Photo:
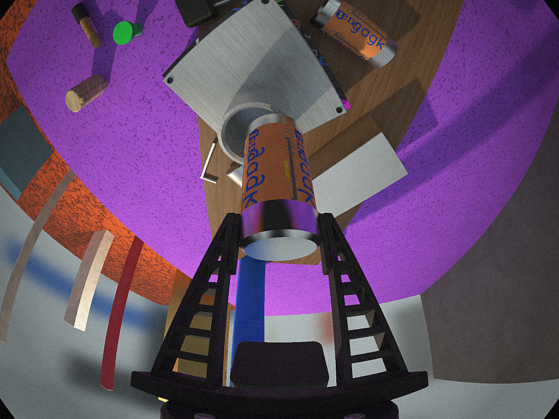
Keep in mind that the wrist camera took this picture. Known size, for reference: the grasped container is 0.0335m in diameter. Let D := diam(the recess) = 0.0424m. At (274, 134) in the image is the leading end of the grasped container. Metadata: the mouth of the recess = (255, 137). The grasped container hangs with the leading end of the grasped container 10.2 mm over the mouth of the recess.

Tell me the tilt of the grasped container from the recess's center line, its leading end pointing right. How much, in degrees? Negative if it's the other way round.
-4

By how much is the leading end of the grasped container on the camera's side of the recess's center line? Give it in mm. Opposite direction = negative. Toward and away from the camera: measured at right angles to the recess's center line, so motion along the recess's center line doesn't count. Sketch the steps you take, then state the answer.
Leading end at (274, 134), recess at (255, 137)
Gap along the axis ≈ 10.2 mm
Pushed straight in, it lands at (274, 126)
Its miss has a component of 12.8 px towards the camera
Scale that way ≈ 1.32 px/mm
Offset = 12.8 / 1.32 = 9.7 mm
Answer: 9.7

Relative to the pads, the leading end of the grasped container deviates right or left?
left

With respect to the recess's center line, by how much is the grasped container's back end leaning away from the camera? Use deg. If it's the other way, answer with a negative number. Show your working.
If it were straight, the grasped container would be seen about 30° from end-on
It's seen about 40° from end-on
Its back end leans 40 - 30 = 10° away from the camera, so its leading end points towards the camera
Answer: 10

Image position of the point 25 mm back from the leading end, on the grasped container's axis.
(275, 165)

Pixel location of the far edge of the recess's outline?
(253, 162)

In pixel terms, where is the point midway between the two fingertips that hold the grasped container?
(279, 217)

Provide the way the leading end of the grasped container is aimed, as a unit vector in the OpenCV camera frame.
[-0.05, -0.87, 0.50]
